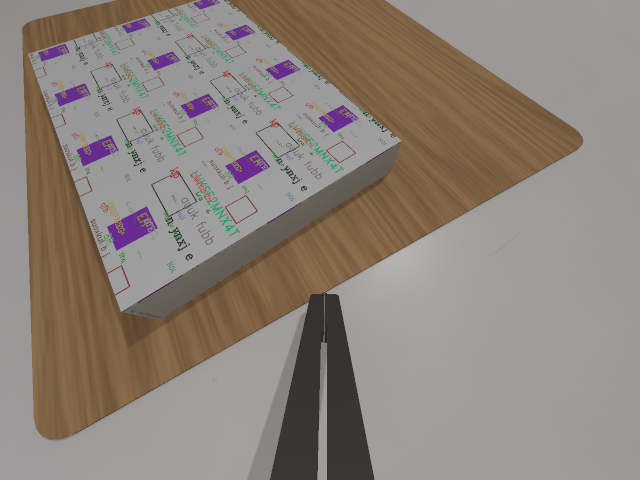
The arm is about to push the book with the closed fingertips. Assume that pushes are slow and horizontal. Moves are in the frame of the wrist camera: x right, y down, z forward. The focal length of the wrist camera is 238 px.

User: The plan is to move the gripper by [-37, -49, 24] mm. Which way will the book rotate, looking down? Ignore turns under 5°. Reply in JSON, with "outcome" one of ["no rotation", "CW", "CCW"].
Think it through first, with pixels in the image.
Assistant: The push goes from [324, 298] to [251, 191].
In the image, it goes mostly up.
The center of mass is at [198, 109]. Projected to the push's height, it's at [200, 113].
The push's line passes through the center of mass.
Pushing up, through the center of mass, slides it with almost no turn.
Answer: {"outcome": "no rotation"}
